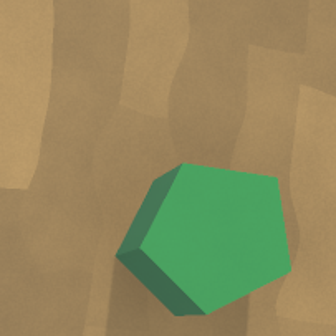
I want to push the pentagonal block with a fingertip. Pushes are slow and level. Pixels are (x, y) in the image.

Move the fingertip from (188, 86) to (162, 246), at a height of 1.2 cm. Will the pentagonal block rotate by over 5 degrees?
Yes.
